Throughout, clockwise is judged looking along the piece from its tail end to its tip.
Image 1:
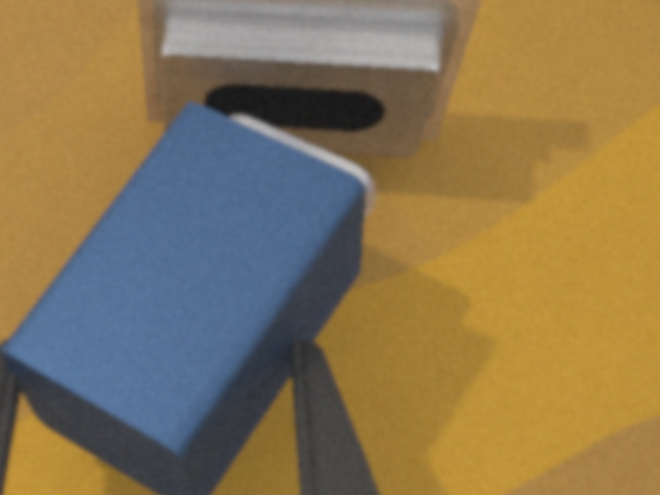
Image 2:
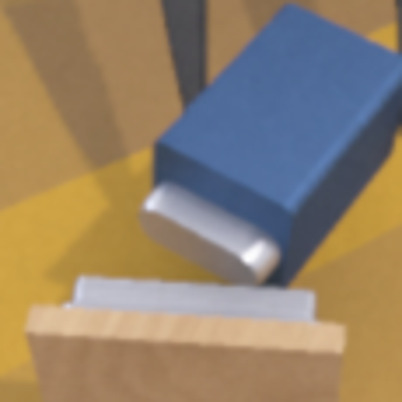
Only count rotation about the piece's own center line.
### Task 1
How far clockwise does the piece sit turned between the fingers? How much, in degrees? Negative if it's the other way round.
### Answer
-6

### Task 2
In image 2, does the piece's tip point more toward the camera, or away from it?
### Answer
Toward
